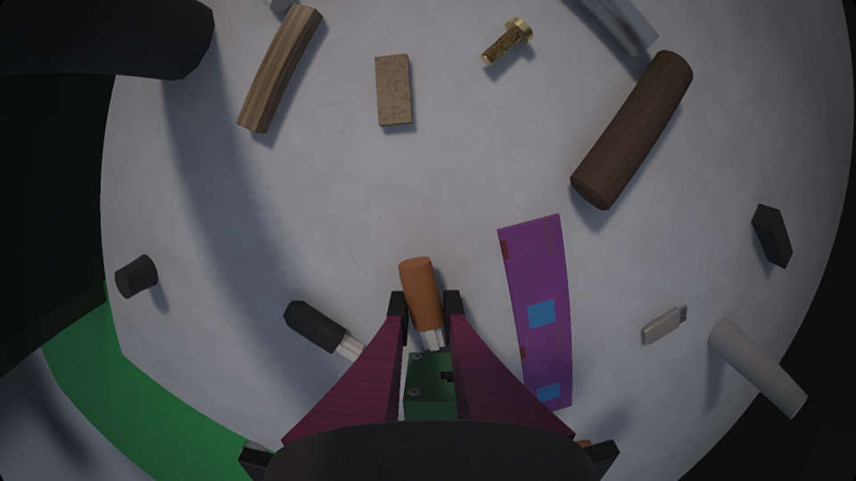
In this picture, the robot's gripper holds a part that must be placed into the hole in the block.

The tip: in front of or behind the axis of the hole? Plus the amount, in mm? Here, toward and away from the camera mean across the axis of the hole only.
behind, 13 mm

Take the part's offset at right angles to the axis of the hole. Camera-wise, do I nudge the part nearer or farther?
nearer

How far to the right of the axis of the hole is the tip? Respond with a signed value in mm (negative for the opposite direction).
-10

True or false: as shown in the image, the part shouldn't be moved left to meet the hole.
True

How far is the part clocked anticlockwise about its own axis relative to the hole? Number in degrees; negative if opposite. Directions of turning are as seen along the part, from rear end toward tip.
3

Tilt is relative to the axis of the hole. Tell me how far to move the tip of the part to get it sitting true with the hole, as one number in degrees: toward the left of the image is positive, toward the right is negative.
11°

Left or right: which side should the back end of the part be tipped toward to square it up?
Right
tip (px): (434, 345)
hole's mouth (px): (451, 375)
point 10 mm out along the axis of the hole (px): (451, 361)
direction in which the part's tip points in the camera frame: [0.20, 0.93, 0.29]
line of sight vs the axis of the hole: 48 deg

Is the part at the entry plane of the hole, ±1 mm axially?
no
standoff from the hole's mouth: 12 mm
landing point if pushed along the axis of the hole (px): (434, 360)
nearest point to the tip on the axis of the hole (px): (451, 359)
